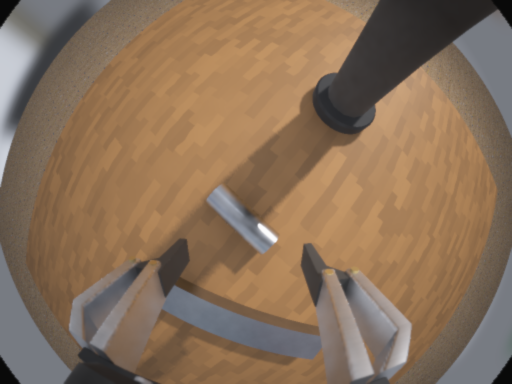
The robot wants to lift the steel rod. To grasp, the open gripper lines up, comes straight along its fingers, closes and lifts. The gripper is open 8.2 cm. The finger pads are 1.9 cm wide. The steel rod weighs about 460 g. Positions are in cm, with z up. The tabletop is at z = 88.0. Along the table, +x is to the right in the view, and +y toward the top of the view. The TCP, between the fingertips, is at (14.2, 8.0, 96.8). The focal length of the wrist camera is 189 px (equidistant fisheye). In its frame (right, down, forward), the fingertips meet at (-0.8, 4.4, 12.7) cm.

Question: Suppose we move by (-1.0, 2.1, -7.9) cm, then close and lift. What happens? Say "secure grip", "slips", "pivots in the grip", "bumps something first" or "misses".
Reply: secure grip
